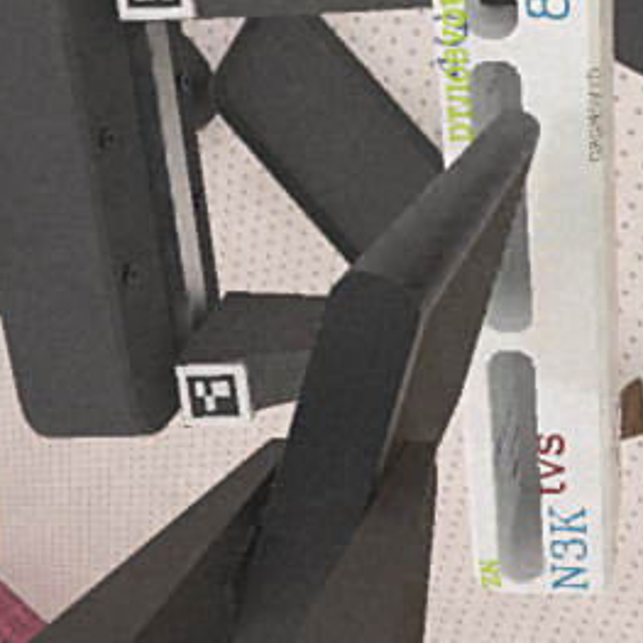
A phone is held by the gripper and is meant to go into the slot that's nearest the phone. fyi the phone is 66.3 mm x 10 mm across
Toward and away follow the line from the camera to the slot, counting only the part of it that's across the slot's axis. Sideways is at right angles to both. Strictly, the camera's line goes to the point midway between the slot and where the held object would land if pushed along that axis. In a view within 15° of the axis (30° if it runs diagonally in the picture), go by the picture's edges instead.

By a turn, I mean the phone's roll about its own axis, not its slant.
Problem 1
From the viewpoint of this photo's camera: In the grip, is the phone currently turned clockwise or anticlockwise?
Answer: Clockwise

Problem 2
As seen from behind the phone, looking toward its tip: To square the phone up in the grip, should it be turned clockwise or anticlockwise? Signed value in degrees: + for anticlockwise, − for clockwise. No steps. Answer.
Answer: +17
